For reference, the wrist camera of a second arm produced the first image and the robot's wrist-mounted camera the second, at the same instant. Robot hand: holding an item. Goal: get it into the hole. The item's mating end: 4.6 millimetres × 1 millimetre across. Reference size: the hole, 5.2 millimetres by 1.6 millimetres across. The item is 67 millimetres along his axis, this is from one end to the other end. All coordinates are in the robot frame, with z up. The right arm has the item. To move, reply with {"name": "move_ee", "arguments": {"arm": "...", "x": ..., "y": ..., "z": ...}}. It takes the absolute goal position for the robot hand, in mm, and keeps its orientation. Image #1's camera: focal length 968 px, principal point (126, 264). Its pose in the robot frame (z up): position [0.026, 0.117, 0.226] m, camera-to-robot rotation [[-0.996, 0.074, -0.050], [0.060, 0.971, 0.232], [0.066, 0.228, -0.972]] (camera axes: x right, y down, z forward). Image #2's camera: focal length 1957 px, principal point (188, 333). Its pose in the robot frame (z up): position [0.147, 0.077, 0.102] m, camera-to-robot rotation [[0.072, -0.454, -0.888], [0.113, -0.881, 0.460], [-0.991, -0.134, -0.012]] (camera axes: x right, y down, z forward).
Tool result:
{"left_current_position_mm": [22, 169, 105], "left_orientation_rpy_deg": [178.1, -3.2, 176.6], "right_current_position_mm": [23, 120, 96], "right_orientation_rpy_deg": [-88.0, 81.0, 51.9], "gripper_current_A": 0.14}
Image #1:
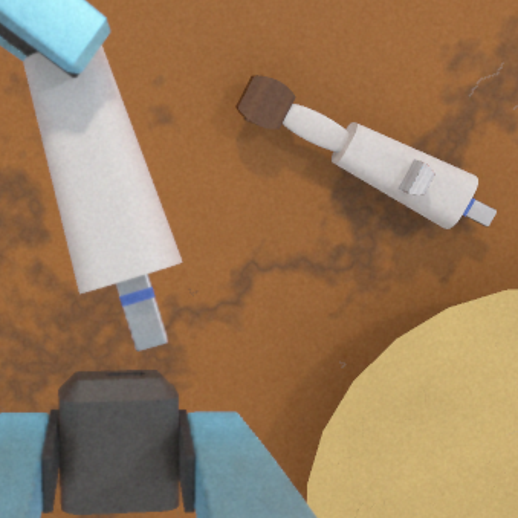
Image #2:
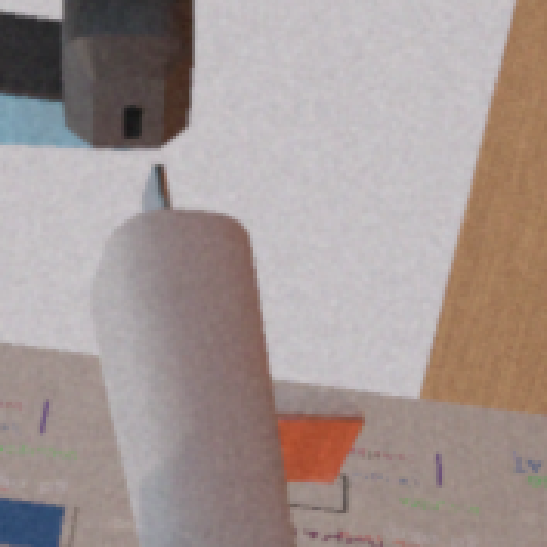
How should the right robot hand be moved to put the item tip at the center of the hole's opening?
{"name": "move_ee", "arguments": {"arm": "right", "x": 27, "y": 123, "z": 98}}
